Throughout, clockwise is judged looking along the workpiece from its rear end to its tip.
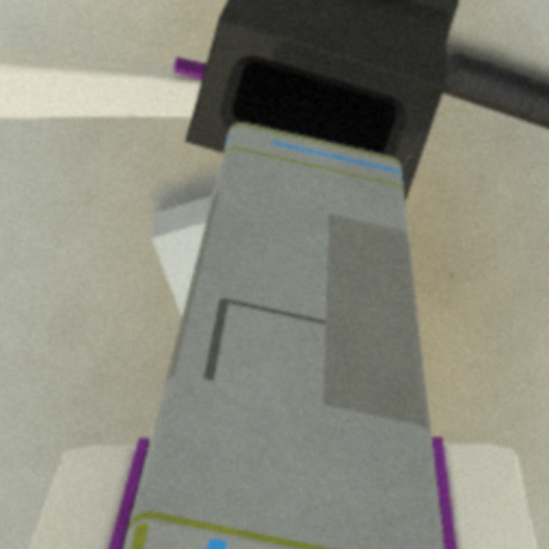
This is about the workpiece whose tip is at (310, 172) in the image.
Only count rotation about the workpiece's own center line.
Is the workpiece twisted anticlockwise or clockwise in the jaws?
Clockwise
